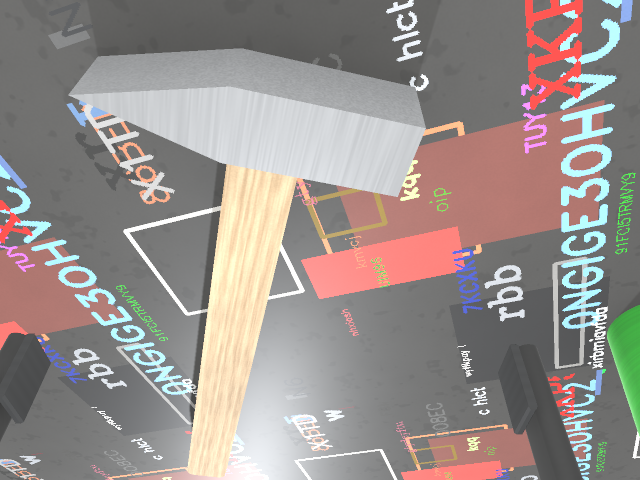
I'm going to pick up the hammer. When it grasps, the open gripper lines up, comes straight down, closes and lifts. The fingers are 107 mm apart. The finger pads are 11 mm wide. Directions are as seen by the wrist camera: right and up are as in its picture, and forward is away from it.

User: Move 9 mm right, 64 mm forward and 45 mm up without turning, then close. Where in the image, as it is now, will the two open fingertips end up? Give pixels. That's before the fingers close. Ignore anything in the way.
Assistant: (162, 185) and (464, 191)

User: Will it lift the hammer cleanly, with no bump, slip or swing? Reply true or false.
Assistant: true
